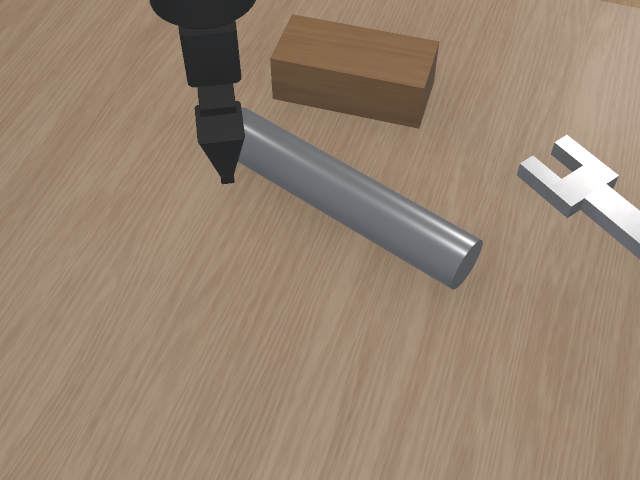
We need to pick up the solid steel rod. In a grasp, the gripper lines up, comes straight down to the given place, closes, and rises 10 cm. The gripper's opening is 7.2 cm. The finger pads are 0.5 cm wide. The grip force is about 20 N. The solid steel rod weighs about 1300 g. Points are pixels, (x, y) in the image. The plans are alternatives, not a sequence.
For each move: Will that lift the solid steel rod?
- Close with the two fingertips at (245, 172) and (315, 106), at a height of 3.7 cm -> No.
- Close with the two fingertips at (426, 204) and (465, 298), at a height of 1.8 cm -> No.
